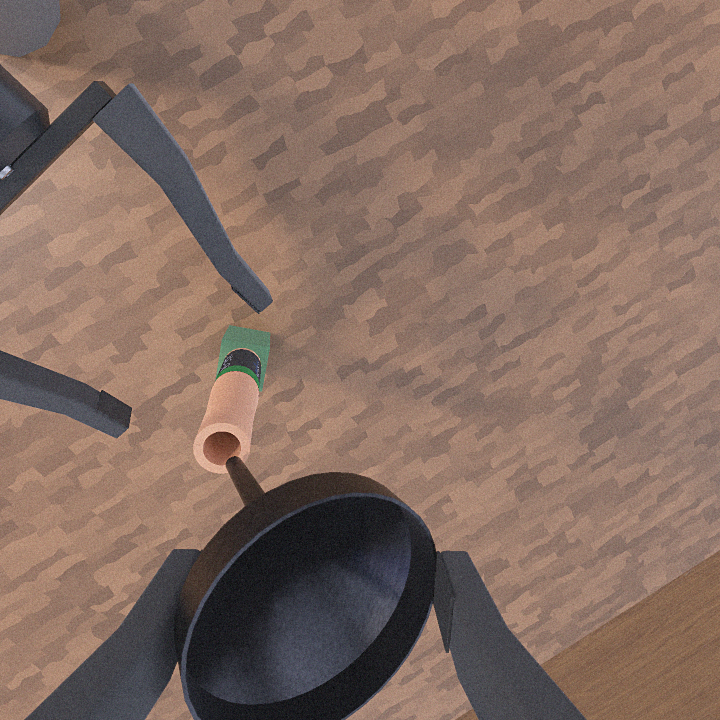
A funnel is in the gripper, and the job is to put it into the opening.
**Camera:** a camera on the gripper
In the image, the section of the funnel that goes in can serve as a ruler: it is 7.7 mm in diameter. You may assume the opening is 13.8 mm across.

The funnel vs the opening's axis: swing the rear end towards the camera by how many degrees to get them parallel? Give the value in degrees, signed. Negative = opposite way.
-5
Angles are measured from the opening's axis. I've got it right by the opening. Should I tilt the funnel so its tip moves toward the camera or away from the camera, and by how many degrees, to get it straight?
Tip toward the camera, 5°
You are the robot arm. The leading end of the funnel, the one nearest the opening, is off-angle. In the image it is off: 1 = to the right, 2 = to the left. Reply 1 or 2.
2
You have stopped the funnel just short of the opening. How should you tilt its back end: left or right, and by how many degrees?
Left, 18°
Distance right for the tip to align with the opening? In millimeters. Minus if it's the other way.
-5
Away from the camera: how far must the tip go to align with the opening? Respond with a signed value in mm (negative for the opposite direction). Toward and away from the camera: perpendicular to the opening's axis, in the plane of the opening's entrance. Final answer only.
-3
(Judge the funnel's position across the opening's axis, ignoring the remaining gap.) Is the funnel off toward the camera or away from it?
away
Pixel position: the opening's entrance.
(221, 448)
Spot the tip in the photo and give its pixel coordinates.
(233, 463)
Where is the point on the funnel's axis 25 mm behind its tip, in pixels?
(252, 495)
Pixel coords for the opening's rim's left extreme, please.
(203, 445)
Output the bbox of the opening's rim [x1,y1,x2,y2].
[202, 431, 240, 465]
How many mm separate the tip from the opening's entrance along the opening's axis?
4 mm
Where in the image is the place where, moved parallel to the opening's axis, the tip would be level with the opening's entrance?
(234, 458)
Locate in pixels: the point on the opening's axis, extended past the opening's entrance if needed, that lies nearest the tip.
(220, 453)
